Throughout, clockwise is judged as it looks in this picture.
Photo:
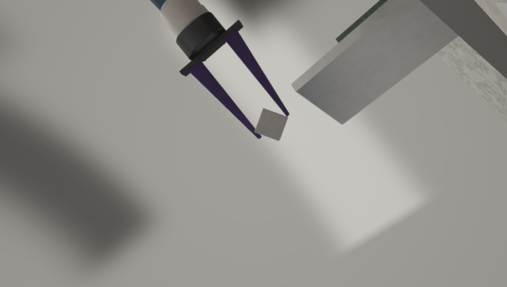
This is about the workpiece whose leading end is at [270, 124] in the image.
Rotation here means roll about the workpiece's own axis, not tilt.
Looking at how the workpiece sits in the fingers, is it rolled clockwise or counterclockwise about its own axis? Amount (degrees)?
counterclockwise, 30.8°

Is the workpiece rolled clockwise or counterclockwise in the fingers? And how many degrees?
counterclockwise, 30.8°
